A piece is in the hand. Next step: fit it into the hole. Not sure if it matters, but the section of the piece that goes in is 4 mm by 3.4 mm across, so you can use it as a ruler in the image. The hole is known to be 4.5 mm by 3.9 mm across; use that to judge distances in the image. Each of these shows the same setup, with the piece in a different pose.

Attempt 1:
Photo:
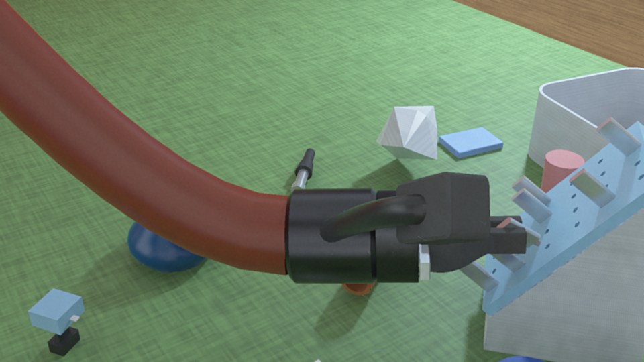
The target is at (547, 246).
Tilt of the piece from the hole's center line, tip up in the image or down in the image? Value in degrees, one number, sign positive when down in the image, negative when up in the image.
-7.8
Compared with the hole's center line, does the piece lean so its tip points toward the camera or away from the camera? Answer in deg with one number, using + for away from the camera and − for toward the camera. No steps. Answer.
15.2
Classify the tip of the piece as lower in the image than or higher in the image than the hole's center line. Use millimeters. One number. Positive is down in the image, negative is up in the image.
2.3

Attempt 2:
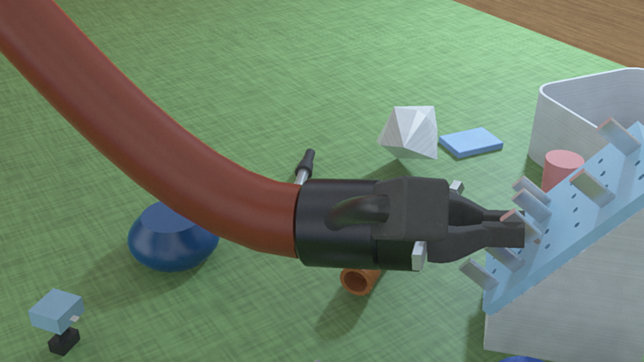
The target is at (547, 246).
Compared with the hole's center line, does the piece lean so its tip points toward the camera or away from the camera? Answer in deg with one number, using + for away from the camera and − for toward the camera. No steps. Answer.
10.9
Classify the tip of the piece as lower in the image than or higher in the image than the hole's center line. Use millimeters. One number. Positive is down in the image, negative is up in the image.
1.6
